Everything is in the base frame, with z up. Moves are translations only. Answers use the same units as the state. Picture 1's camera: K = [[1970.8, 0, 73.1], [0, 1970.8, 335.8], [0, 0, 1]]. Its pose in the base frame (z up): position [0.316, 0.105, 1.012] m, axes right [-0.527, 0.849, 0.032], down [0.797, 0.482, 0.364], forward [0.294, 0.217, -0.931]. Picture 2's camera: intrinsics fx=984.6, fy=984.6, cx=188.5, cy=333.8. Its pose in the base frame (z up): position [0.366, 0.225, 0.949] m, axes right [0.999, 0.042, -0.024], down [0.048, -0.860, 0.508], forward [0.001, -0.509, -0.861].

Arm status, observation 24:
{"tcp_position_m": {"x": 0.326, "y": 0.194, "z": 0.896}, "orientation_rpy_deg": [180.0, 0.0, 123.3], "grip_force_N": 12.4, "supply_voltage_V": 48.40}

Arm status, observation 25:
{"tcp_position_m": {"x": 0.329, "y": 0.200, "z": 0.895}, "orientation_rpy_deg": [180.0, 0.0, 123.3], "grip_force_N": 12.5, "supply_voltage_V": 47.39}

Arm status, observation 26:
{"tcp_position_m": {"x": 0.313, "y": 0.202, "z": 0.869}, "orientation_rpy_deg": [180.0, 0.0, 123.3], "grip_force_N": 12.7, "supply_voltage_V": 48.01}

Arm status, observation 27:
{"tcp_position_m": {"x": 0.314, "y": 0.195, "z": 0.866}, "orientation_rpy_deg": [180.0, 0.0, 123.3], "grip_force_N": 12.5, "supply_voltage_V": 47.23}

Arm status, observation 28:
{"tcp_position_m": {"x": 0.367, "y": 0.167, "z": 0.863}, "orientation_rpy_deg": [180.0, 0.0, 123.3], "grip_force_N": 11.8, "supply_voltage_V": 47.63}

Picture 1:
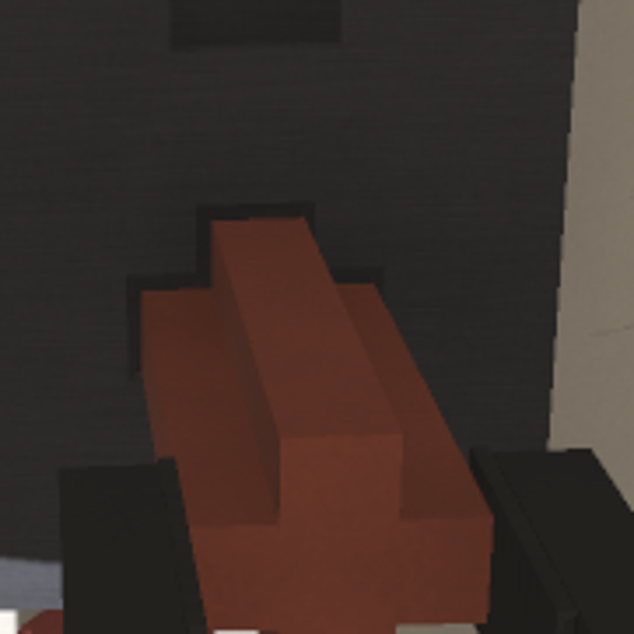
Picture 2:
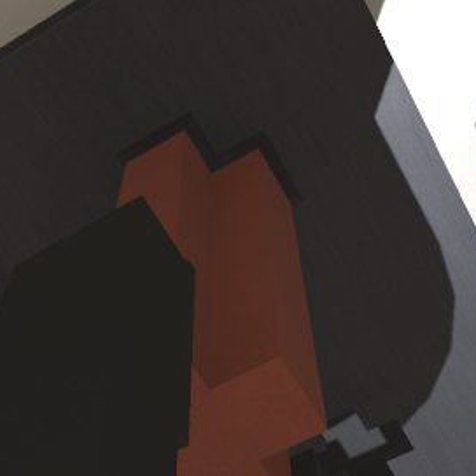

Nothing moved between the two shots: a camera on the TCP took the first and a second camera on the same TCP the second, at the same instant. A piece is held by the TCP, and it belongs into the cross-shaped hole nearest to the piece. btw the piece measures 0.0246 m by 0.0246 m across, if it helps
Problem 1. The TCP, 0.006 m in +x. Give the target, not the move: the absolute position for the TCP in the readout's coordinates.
{"x": 0.373, "y": 0.167, "z": 0.863}

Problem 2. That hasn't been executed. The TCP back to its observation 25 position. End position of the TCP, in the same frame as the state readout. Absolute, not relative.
{"x": 0.329, "y": 0.200, "z": 0.895}

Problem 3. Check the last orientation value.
[180.0, 0.0, 123.3]

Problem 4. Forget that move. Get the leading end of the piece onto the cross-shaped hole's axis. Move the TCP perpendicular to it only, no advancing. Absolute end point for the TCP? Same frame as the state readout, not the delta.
{"x": 0.367, "y": 0.167, "z": 0.863}
